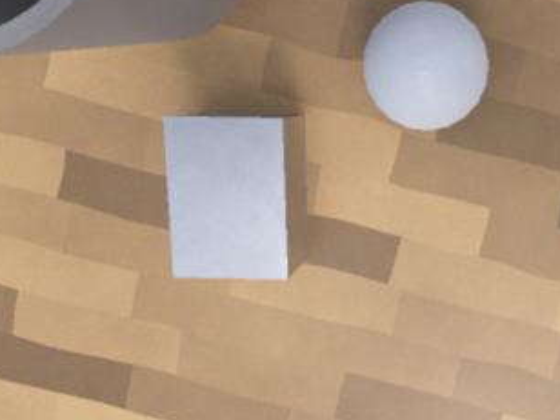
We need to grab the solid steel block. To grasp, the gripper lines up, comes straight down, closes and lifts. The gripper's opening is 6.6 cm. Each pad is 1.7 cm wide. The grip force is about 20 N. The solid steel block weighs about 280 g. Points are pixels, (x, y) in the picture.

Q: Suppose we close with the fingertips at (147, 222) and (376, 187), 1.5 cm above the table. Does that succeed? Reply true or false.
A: true
